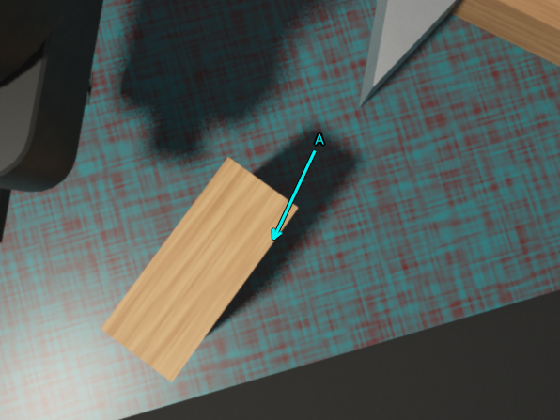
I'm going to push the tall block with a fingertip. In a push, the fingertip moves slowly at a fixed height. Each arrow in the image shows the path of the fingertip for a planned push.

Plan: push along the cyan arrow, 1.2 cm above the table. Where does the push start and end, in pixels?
From (314, 151) to (273, 238)

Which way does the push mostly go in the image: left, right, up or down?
down

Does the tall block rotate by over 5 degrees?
Yes.
